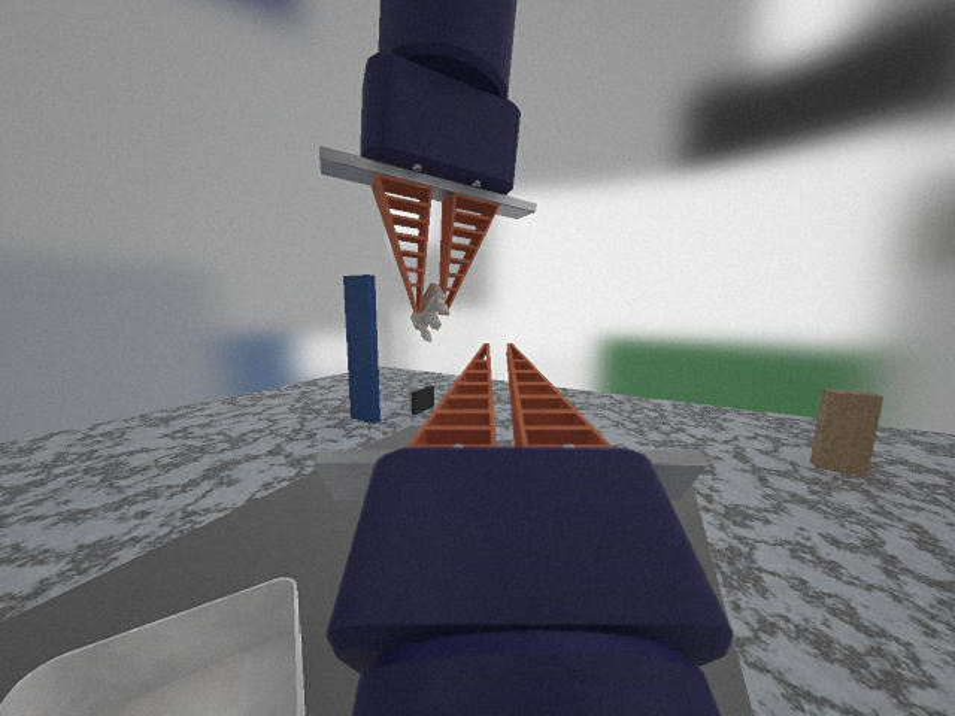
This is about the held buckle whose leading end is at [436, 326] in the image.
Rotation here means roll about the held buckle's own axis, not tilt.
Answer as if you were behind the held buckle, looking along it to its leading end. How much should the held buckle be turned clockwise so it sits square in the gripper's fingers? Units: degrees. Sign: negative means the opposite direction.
20

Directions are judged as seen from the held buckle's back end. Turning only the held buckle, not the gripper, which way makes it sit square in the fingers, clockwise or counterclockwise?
clockwise

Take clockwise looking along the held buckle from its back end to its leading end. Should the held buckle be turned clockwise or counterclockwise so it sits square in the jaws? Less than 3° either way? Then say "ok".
clockwise

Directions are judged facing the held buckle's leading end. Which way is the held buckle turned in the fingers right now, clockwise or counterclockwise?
clockwise
